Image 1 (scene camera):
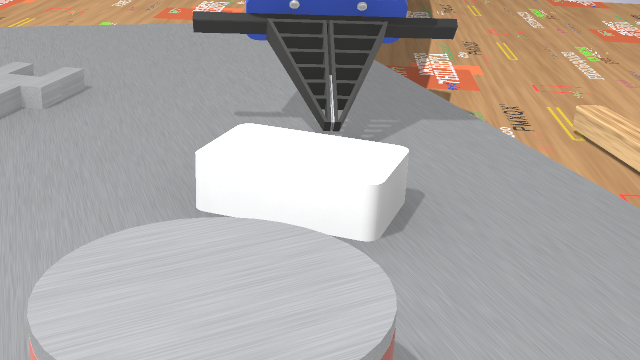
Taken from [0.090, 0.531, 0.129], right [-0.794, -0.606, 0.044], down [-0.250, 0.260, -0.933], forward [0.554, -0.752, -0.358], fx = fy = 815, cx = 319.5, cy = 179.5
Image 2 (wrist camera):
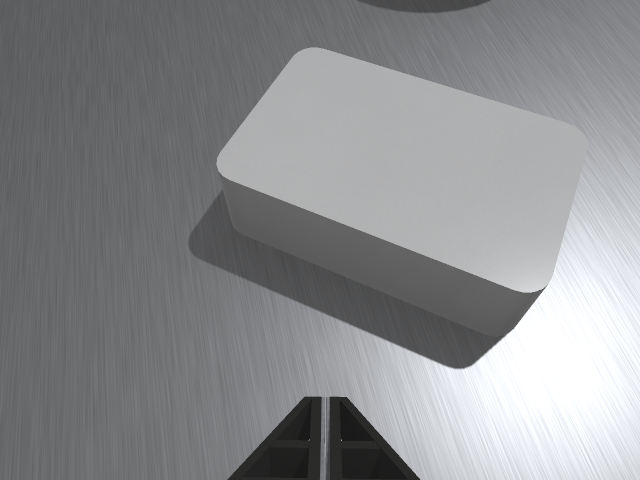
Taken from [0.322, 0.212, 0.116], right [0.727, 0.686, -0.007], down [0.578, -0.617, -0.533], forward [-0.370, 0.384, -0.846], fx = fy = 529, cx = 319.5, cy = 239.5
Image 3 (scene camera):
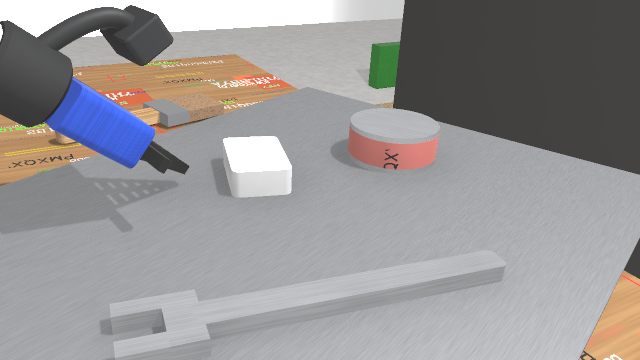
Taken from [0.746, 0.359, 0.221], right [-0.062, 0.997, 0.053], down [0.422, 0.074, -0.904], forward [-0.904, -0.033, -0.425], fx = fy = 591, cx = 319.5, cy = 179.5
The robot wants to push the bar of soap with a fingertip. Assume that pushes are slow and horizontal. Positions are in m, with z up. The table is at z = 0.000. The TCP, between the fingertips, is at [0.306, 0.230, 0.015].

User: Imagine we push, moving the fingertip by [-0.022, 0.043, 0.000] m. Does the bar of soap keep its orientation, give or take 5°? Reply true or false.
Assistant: true

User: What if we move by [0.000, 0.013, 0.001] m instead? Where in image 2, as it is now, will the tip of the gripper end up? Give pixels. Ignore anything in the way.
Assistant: [372, 361]
